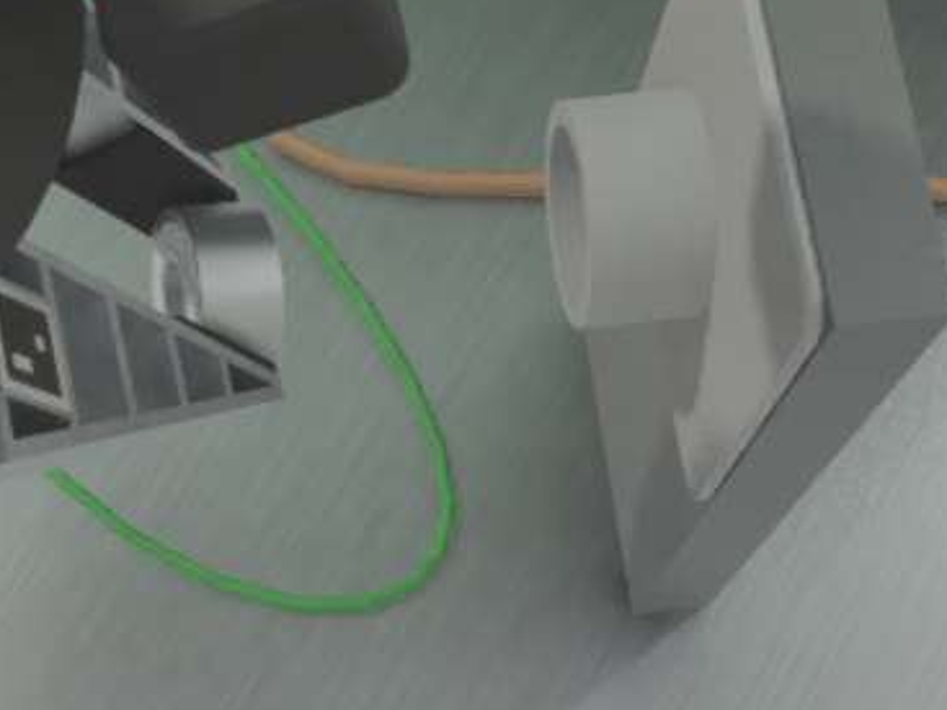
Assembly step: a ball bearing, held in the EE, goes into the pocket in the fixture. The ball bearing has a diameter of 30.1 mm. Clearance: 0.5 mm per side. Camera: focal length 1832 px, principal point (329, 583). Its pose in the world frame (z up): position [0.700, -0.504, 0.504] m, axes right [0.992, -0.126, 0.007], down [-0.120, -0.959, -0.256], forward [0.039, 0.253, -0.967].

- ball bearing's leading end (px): (253, 290)
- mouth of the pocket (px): (567, 216)
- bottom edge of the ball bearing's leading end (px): (260, 376)
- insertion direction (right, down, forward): [0.99, -0.12, 0.04]
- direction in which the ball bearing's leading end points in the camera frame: [0.93, -0.12, 0.35]
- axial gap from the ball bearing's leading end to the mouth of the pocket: 55 mm
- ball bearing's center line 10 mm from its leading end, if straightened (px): (196, 296)
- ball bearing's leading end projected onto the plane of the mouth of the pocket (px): (566, 254)

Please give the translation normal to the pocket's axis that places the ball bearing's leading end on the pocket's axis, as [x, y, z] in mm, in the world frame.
[0.0, 4.4, 5.7]

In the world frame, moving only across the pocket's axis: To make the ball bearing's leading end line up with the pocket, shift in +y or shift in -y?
+y

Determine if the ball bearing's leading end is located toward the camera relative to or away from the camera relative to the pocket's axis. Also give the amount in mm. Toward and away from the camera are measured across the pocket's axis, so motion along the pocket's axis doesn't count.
Hard to tell from this view: probably between 4 mm toward and 6 mm away. I'd look again from closer, or from another side.

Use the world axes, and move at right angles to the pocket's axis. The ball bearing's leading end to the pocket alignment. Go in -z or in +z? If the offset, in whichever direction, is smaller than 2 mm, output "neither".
+z

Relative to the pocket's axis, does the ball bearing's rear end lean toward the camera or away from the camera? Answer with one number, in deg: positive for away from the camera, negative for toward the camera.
-18.0

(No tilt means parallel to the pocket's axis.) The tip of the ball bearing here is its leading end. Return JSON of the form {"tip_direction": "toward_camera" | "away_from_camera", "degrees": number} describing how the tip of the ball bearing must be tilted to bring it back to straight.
{"tip_direction": "toward_camera", "degrees": 18.0}

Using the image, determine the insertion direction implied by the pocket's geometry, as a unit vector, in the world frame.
[1.00, 0.00, 0.00]

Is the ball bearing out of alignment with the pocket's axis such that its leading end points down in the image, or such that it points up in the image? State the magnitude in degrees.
down, 2.4°

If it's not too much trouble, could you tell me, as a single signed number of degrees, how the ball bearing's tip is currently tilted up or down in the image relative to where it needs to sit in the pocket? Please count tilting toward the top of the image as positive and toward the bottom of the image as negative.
-2.4°

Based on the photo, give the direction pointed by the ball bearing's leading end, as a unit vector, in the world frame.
[0.95, 0.09, -0.30]
